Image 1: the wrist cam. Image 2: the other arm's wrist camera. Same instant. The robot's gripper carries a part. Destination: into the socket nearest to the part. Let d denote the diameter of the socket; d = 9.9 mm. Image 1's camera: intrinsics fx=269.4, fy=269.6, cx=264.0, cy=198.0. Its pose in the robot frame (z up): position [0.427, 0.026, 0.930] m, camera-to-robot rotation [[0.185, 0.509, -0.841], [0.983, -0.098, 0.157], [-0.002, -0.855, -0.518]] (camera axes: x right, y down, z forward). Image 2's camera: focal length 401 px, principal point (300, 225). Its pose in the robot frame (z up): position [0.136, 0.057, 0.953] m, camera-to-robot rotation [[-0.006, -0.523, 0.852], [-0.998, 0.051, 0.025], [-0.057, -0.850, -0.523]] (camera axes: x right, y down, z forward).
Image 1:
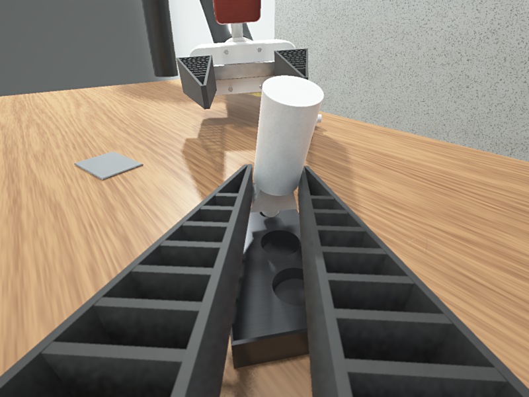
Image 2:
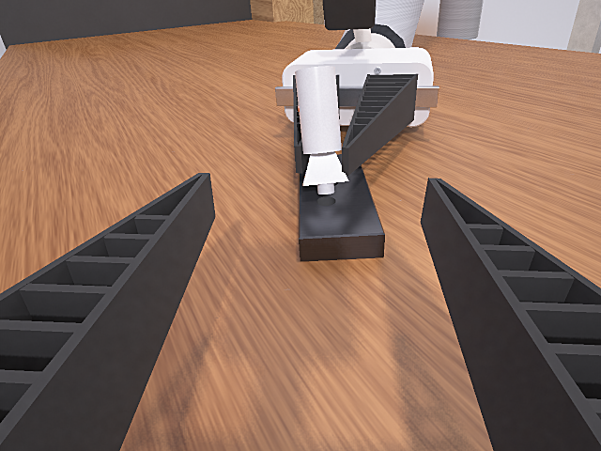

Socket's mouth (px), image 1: (269, 211)
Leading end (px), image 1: (270, 210)
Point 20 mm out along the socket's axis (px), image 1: (269, 175)
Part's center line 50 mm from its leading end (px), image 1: (287, 118)
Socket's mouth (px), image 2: (326, 201)
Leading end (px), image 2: (326, 193)
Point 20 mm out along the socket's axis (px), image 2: (325, 164)
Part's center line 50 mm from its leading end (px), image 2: (316, 91)
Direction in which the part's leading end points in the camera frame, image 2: [0.11, 0.97, 0.23]
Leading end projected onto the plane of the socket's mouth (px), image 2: (326, 198)
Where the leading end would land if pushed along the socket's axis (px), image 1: (270, 215)
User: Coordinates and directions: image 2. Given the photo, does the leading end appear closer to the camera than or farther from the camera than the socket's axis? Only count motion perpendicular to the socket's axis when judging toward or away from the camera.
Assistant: Farther
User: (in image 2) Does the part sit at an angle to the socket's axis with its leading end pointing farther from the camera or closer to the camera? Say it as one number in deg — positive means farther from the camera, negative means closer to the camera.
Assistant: -17.9
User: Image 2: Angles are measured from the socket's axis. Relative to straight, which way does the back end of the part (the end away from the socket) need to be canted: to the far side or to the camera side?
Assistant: Camera side
